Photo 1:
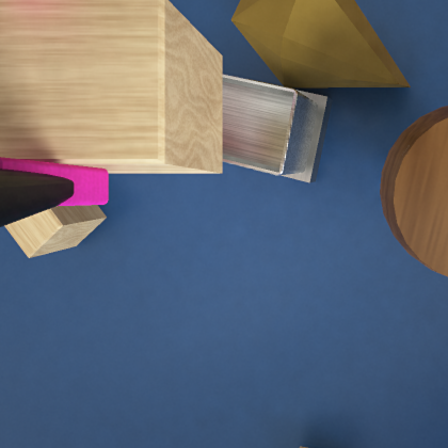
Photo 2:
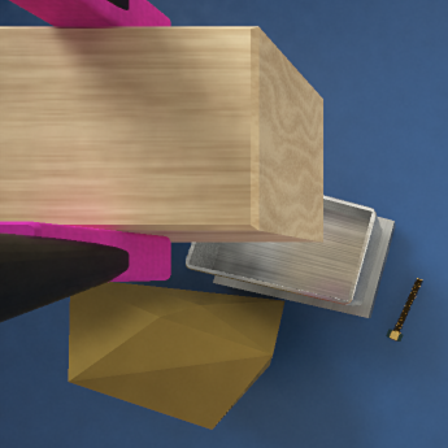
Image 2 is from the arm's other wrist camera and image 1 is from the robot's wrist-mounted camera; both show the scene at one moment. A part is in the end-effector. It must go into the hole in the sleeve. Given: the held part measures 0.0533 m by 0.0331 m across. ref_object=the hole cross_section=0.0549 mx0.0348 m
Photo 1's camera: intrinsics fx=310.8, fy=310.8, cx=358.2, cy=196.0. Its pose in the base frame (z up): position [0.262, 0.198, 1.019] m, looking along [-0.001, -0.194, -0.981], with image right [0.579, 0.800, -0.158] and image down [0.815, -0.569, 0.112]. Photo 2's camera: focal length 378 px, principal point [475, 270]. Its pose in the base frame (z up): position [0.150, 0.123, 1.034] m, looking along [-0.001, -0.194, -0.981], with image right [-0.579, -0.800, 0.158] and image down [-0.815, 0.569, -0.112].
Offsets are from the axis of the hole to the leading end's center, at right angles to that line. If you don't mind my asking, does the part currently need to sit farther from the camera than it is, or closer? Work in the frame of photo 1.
farther
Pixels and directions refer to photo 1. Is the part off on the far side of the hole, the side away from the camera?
No
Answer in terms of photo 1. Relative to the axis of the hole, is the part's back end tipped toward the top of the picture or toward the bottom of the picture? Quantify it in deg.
Up, 8 degrees
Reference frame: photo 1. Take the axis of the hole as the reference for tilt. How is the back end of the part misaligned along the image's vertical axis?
Tilted up
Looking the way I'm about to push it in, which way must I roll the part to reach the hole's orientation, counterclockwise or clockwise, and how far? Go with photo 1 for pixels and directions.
Clockwise, 14°.
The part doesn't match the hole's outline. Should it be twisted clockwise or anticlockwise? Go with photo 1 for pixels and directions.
clockwise
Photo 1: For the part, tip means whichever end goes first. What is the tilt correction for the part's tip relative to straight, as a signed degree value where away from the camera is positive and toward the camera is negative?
-8°
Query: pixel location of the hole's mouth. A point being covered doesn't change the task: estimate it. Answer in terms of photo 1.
[228, 119]
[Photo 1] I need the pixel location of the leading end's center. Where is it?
[129, 115]
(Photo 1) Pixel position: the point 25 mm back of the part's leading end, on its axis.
[39, 83]
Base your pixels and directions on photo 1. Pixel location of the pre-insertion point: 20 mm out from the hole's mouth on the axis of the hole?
[198, 112]
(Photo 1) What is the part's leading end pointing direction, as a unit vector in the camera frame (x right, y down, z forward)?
[0.00, 0.00, 1.00]
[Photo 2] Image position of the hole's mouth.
[284, 236]
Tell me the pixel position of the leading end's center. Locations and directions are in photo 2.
[210, 171]
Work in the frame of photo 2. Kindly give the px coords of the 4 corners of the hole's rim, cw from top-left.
[220, 171], [372, 211], [347, 301], [188, 264]
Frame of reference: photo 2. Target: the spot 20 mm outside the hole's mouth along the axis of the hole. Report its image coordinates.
[262, 224]
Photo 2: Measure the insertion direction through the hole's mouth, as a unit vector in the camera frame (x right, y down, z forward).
[-0.16, 0.11, 0.98]
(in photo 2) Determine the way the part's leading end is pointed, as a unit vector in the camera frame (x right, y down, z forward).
[0.00, 0.00, 1.00]
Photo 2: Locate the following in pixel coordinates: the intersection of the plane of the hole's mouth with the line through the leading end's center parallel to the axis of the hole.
[283, 222]
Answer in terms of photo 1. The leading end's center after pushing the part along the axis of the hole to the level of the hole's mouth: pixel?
[230, 131]
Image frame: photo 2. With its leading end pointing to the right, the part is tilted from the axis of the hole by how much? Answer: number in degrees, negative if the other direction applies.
9
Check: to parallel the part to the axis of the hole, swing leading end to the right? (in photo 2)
No
